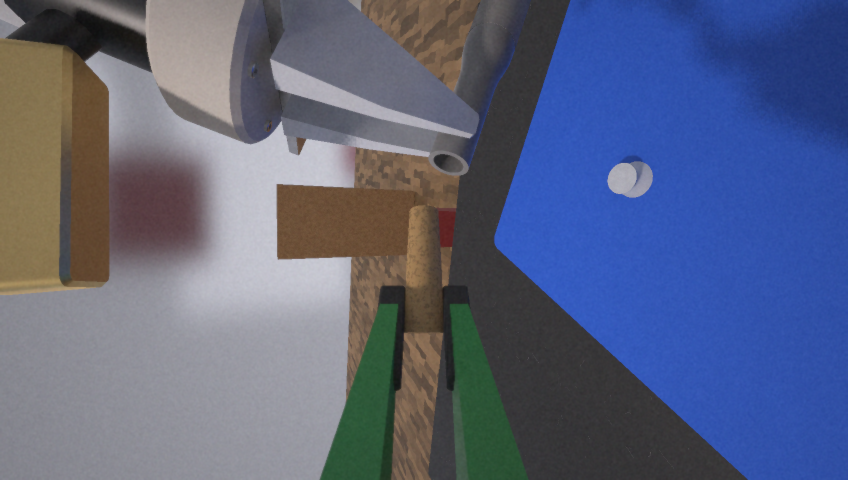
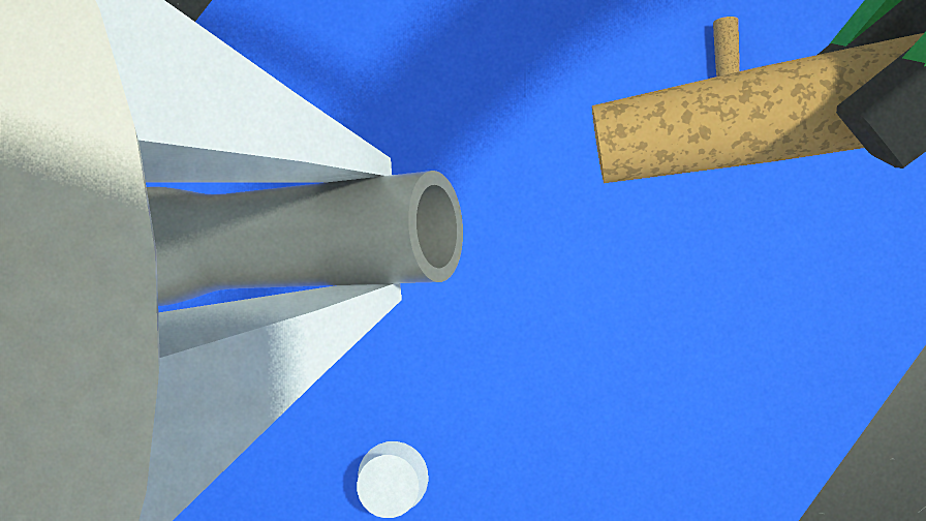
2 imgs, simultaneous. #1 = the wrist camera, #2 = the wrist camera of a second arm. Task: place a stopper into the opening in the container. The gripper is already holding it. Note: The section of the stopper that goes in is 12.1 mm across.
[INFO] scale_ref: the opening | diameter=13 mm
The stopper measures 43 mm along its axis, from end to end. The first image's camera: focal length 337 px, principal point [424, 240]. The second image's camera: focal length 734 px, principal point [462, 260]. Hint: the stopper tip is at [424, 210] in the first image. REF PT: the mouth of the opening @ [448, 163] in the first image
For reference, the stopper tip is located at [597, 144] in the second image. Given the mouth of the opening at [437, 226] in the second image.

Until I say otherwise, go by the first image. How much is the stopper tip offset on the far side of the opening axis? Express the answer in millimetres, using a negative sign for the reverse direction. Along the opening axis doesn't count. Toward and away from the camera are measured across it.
-10
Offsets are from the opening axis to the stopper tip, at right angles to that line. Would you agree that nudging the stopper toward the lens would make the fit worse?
Yes
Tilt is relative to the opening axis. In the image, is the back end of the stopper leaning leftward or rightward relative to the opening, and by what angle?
Rightward, 18°
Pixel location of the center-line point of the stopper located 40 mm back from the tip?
[424, 324]
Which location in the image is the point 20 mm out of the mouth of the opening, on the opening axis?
[433, 205]
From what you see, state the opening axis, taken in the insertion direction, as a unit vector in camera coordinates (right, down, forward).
[0.32, -0.90, 0.30]
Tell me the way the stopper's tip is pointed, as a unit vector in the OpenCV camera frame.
[0.00, -0.95, 0.31]
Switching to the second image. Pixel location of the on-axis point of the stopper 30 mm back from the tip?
[837, 101]
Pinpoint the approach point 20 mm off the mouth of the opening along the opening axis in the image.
[559, 217]
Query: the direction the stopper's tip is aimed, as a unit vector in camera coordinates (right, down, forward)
[-0.97, 0.15, 0.16]
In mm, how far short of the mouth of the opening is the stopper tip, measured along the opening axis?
28 mm
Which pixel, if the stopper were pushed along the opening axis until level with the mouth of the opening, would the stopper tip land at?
[418, 165]
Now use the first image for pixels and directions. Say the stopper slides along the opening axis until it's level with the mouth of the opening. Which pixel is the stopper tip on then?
[446, 148]
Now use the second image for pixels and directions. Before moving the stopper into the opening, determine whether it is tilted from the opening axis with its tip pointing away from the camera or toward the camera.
Toward
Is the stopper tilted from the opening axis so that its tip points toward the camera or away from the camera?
Toward
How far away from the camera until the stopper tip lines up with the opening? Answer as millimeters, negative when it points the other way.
4
